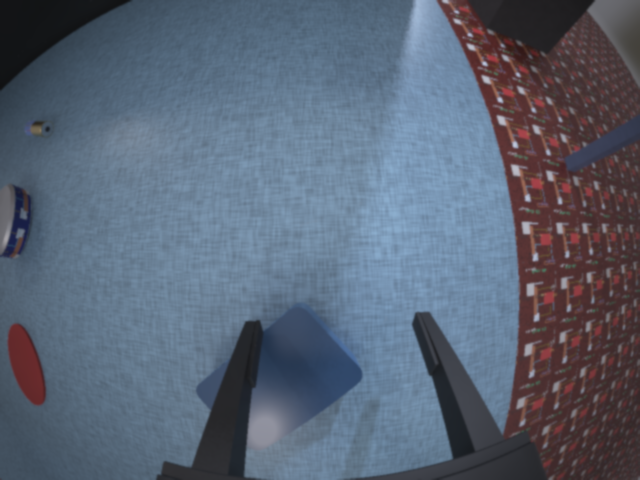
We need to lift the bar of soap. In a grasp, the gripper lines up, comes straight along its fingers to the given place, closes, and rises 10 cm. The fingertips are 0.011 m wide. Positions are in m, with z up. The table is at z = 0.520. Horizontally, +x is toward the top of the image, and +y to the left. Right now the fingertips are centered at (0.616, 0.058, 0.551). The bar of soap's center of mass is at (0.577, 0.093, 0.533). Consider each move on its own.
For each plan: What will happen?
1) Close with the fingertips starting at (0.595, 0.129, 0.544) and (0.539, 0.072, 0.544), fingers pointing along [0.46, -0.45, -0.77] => It's held firmly, and lifts cleanly.
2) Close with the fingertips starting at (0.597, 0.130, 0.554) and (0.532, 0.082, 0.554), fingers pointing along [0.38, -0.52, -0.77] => The fingers miss it, and close on air.
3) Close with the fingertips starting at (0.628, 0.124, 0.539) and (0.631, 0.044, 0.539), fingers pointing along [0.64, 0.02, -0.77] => It slips out of the fingers as they lift.
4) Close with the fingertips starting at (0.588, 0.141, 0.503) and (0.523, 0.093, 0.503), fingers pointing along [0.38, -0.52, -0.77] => A finger hits the table on the way in.
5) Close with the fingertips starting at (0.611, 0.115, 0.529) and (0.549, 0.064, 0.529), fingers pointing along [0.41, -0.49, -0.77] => It's held firmly, and lifts cleanly.
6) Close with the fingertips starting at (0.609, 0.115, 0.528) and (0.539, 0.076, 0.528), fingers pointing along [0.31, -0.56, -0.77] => It's held firmly, and lifts cleanly.
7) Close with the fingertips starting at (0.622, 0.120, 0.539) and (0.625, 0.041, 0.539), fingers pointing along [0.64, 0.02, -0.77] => It slips out of the fingers as they lift.
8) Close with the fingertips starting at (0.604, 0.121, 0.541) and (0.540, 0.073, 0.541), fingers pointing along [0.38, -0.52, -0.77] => It's held firmly, and lifts cleanly.
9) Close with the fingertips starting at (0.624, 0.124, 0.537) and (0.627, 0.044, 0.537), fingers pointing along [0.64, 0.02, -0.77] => It slips out of the fingers as they lift.
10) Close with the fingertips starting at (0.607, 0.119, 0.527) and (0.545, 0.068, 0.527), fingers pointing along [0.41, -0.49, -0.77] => It's held firmly, and lifts cleanly.
